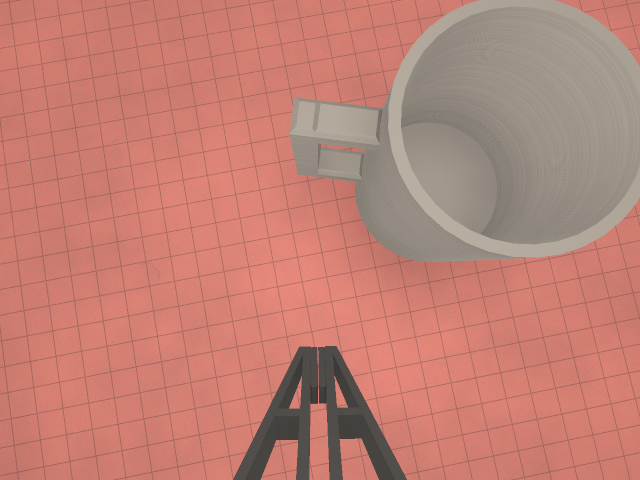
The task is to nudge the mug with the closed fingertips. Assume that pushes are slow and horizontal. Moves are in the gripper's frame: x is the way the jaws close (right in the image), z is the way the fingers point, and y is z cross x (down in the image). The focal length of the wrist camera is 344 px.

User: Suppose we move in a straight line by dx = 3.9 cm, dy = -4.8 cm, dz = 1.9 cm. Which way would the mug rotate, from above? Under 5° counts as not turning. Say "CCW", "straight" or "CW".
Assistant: straight

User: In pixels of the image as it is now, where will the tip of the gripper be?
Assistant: [438, 185]

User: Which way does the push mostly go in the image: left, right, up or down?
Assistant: up

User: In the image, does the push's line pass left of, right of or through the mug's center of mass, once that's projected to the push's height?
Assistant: Through it

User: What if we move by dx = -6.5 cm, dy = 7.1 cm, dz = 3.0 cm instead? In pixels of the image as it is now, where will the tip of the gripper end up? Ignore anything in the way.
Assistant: [173, 453]
